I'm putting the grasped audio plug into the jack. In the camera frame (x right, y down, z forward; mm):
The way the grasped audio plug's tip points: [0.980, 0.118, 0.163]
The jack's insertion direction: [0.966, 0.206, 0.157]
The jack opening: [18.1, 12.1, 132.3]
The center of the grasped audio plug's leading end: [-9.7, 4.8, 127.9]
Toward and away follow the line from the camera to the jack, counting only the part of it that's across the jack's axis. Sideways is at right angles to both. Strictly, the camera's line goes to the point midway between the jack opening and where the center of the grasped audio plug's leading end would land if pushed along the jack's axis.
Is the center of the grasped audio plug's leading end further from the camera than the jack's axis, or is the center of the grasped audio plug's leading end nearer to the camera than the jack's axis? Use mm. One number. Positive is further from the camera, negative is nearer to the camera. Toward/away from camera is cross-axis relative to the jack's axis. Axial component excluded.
0.0
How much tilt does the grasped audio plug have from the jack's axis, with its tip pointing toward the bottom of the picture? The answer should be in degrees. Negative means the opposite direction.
-5
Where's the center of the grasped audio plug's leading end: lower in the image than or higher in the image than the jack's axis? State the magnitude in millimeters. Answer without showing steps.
1.3 mm higher
